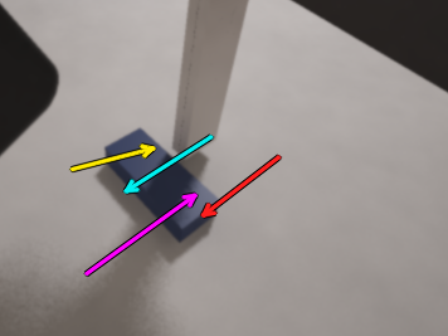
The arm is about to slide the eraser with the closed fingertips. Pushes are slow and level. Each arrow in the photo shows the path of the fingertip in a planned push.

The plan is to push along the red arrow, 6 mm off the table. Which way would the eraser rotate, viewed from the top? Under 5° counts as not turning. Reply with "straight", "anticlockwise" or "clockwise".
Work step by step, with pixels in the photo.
The push goes from [278, 157] to [203, 215].
In the photo, it goes mostly left.
The center of mass is at [158, 179].
The push's line passes below the center of mass.
Pushing left, below the center of mass, turns it clockwise.
Answer: clockwise
